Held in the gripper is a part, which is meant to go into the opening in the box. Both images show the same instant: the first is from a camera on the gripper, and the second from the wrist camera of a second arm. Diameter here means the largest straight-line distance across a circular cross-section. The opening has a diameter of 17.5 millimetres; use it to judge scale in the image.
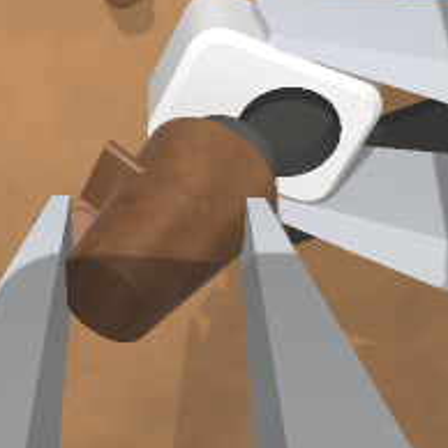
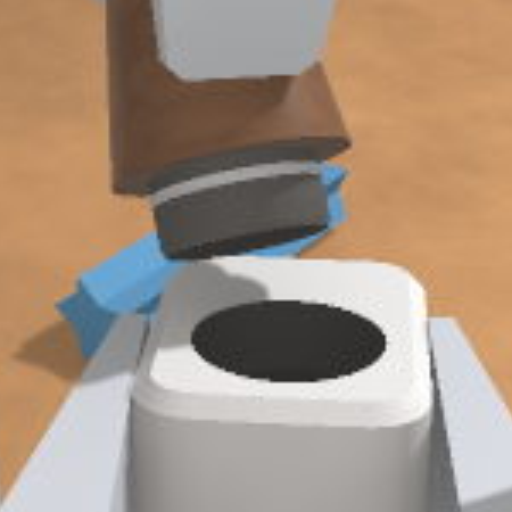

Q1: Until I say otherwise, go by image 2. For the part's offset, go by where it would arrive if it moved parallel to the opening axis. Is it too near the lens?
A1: No
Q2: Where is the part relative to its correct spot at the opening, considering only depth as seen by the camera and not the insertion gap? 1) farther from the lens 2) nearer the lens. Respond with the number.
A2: 1
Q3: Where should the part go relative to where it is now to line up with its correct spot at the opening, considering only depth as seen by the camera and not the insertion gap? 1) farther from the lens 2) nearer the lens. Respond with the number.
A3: 2
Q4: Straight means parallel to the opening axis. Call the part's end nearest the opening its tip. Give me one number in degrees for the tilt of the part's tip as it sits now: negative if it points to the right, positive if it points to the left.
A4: -13°
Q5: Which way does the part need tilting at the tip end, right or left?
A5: Left
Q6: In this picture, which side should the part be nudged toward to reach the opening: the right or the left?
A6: It should be nudged toward the right.
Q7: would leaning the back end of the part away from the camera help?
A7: no
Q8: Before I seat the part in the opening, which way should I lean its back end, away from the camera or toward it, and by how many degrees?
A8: Toward the camera, by 28 degrees.
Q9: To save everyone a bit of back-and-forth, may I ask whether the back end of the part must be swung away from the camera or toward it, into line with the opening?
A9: Toward
